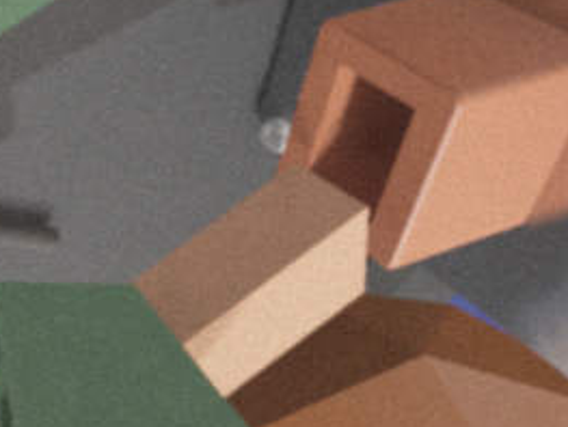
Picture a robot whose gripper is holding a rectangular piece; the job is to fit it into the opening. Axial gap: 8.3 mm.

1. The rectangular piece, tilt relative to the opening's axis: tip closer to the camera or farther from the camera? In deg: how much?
Closer, 10.8°

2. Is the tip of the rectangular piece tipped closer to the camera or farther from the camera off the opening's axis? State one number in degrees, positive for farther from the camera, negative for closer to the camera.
-10.8

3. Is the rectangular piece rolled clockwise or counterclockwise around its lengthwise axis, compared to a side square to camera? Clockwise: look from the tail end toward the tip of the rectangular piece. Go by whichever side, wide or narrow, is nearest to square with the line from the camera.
Counterclockwise

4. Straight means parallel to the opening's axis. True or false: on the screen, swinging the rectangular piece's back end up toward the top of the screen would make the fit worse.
False

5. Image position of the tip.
[329, 228]

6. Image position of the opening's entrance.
[355, 145]

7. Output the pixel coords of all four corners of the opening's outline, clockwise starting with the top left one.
[340, 63], [416, 109], [370, 225], [304, 175]

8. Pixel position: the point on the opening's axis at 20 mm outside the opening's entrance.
[222, 186]

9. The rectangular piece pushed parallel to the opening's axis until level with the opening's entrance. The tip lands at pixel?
[384, 209]

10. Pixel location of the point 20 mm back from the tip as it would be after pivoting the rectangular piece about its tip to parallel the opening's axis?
[191, 274]

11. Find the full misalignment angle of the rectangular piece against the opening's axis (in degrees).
19.8°
